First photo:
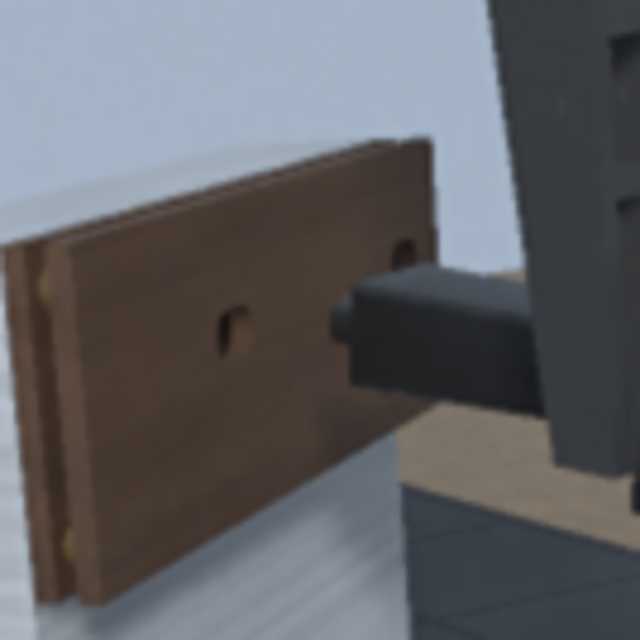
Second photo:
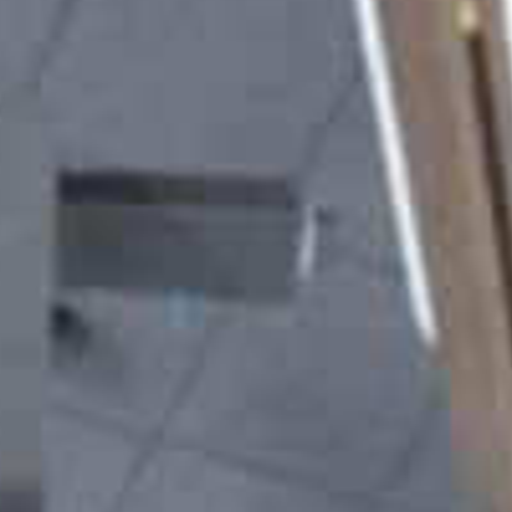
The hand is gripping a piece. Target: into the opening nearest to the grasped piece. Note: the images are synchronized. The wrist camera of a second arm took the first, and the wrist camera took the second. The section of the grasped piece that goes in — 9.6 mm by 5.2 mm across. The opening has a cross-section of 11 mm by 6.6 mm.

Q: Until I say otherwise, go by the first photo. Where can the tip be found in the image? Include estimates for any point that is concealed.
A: (353, 317)

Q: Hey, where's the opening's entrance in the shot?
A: (235, 334)

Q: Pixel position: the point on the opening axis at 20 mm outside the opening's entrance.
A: (392, 331)

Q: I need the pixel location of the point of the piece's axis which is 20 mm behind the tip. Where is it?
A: (495, 344)

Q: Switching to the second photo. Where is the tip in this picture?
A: (333, 244)

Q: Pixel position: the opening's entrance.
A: (442, 219)

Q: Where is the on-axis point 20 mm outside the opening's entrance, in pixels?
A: (306, 257)

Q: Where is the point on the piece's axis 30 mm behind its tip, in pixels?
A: (118, 231)

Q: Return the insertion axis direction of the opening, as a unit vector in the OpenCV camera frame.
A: [0.96, -0.27, 0.01]

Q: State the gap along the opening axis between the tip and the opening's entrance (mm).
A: 16.2 mm

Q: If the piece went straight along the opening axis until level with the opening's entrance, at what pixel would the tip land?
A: (444, 213)

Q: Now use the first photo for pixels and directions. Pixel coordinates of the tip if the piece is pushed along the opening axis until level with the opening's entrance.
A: (226, 320)

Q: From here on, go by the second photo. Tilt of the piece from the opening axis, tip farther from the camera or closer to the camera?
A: Farther

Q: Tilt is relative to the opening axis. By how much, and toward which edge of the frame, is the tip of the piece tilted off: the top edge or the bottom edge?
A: 18.9° toward the bottom edge

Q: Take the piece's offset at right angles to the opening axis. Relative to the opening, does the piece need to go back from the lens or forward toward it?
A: Back from the lens, 3.0 mm.

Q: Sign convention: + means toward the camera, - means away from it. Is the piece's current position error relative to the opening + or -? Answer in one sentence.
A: The error is +.

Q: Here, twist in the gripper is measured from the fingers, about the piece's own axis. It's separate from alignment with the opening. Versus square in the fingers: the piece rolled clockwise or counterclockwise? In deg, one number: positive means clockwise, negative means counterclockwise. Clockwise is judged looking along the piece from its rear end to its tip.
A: 0.0
